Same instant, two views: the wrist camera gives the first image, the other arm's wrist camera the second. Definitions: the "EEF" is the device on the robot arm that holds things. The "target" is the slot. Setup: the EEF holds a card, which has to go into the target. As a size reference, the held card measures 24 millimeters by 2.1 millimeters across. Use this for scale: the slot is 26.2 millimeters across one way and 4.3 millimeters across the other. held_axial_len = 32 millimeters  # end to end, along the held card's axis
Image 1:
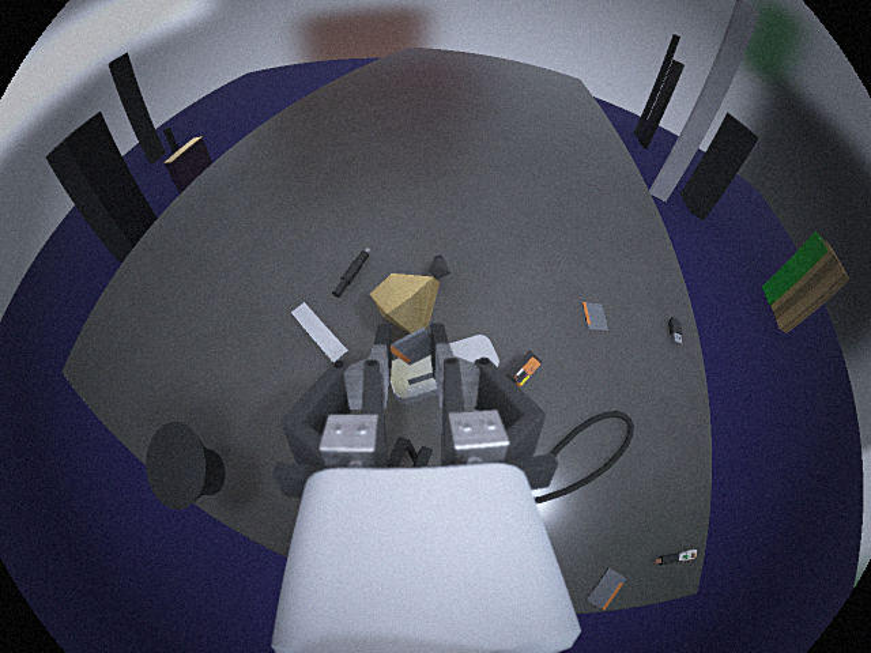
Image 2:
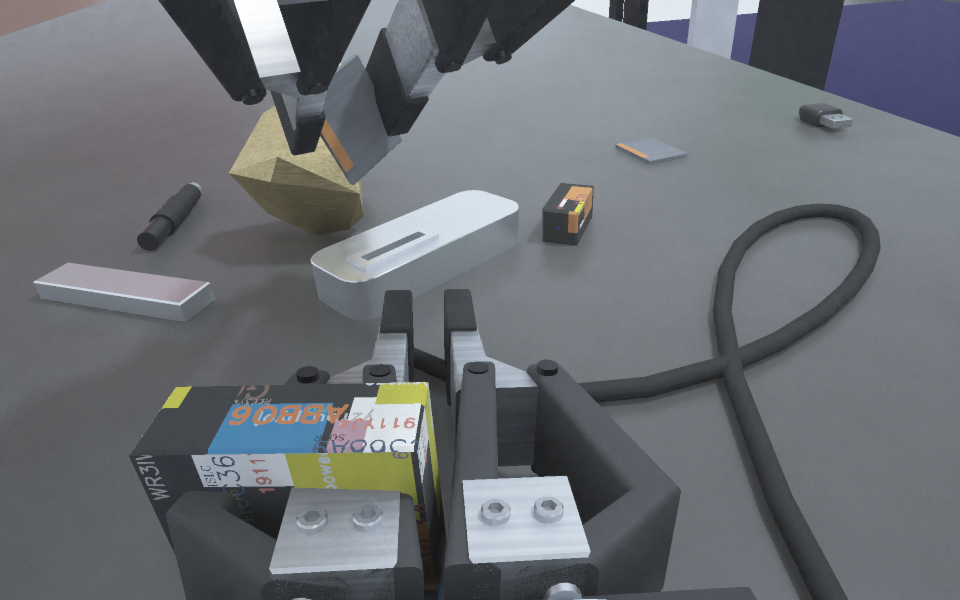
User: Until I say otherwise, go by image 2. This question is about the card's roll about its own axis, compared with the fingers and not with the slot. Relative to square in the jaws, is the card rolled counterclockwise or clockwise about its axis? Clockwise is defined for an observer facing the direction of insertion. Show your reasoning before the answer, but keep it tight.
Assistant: Across its leading end, its midline runs from (352, 185) to (400, 140)
Square in the fingers, that would run from (346, 182) to (406, 142)
So it's rolled about 19° counterclockwise
Answer: counterclockwise
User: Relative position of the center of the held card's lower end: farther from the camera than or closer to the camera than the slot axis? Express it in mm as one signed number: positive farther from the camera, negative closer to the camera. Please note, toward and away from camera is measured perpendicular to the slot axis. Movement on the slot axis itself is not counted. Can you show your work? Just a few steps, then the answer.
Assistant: Image 2: leading end at (376, 162), slot at (394, 245)
Image 1: leading end at (425, 356), slot at (425, 377)
Let g be the gap along the axis, d the offset away from image 2's camera, and s the offset to the right in image 2
s ≈ -2.0 mm
In image 2 it looks 28.0 mm out along the axis: 0.9 g + 0.43 d = 28.0
In image 1 it looks 13.5 mm out along the axis: 0.35 g + 0.92 d - 0.18 s = 13.5
Solving: g = 29.7 mm, d = 3.0 mm
Answer: 3.0
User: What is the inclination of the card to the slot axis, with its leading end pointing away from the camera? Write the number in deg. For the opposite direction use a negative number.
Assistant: 11
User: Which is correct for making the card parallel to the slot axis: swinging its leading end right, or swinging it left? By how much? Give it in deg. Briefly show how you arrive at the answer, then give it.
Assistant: Leading end at (376, 162)
20 mm back along its center line: (347, 110)
If it were straight, that would be at (368, 101)
The difference has a component of 21.7 px left
At about 3.22 px/mm, that's 21.7 / 3.22 = 6.7 mm
Its rear end leans asin(6.7 / 20) = 20° that way, so its leading end points right
Answer: left, 20°
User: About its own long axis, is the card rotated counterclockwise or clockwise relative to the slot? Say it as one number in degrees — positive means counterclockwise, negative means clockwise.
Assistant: 1
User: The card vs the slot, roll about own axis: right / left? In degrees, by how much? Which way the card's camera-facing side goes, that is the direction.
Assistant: right, 1°
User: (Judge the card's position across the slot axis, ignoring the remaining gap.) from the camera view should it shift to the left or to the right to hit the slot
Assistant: to the right
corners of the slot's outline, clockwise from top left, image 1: (407, 379), (441, 369), (443, 374), (409, 385)
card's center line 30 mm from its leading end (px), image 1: (406, 339)
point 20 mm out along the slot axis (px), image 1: (426, 366)
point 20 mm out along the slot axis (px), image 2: (387, 192)
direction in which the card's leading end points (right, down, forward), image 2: [0.34, 0.65, 0.67]
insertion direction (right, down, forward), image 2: [0.05, 0.85, 0.52]
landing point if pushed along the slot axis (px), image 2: (387, 242)
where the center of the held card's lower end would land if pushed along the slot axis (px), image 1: (423, 372)
